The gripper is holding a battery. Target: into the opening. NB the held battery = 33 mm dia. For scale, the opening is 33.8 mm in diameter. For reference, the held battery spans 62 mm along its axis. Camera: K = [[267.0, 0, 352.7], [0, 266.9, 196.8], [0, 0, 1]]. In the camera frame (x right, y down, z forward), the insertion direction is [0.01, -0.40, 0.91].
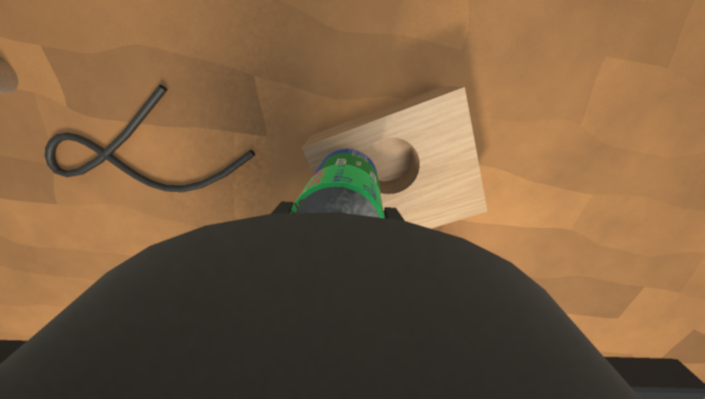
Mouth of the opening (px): (390, 167)
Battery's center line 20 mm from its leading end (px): (345, 189)
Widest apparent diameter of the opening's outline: 60 px
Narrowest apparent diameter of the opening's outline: 56 px
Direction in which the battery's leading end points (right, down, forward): [0.04, -0.35, 0.94]
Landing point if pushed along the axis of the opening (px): (348, 173)
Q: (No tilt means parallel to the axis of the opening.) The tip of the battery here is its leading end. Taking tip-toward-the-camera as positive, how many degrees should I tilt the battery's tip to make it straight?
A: 4 degrees
